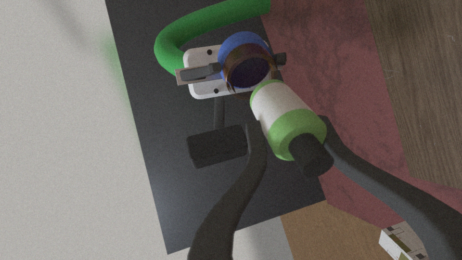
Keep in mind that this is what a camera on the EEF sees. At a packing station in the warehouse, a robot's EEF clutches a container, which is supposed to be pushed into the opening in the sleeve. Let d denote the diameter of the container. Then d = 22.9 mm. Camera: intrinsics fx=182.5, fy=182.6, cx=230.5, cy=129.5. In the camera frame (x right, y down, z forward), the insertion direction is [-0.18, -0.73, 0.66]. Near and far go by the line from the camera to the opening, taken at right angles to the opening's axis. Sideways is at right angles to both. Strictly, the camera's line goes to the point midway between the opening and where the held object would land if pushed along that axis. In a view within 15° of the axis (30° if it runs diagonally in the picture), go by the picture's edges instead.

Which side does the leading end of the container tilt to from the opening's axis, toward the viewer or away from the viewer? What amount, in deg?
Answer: 9° away

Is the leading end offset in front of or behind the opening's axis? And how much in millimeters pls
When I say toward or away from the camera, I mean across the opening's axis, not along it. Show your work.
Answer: Leading end at [268, 97], opening at [252, 79]
Gap along the axis ≈ 11.5 mm
Pushed straight in, it lands at [262, 85]
Its miss has a component of 11.0 px away from the viewer
Scale that way ≈ 1.35 px/mm
Offset = 11.0 / 1.35 = 8.1 mm
Answer: 8.1 mm behind

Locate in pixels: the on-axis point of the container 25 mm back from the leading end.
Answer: [286, 122]

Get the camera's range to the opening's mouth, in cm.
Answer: 11.1 cm

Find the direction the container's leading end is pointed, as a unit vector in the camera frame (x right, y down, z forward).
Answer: [-0.17, -0.60, 0.78]

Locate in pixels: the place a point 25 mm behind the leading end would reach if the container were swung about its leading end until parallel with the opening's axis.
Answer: [285, 129]
